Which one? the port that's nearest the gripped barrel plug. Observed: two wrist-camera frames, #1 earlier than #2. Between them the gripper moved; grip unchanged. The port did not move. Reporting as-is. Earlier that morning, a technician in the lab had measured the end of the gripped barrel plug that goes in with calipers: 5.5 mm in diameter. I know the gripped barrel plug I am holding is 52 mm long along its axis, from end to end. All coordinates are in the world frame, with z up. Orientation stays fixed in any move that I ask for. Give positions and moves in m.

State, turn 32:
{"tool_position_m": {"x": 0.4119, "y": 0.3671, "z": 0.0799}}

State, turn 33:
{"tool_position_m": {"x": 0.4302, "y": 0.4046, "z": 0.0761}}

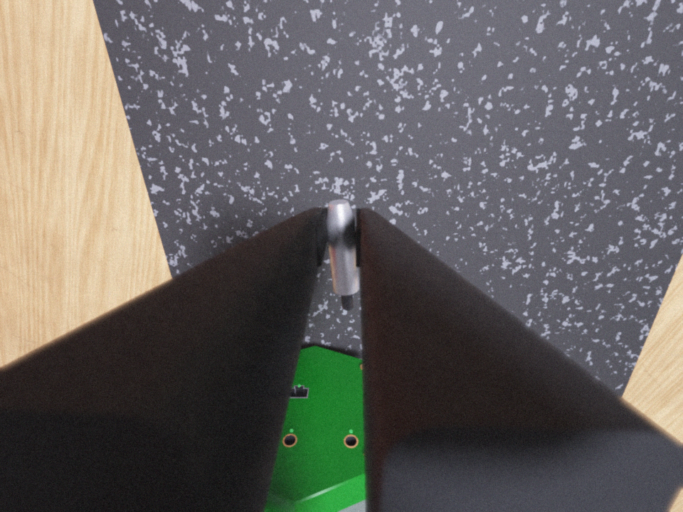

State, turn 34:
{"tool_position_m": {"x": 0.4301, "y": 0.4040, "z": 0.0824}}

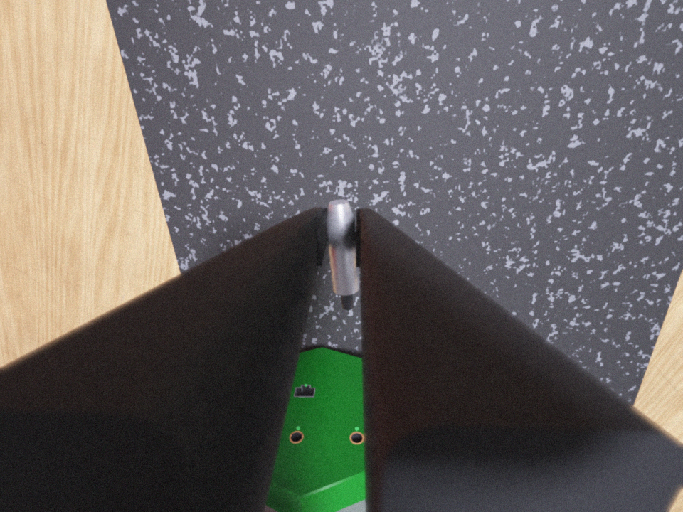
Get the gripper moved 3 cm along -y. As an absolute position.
{"x": 0.4301, "y": 0.3740, "z": 0.0824}
